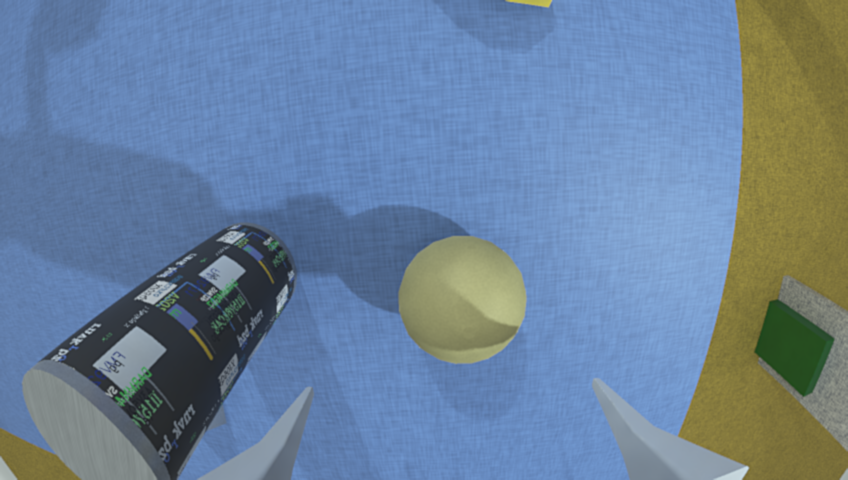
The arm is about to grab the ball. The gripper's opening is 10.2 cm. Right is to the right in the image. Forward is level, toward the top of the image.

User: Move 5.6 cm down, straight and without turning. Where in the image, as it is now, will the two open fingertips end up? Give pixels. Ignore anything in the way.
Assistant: (341, 316) and (551, 312)

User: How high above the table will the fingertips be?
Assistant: 1.8 cm

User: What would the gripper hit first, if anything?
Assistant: Nothing
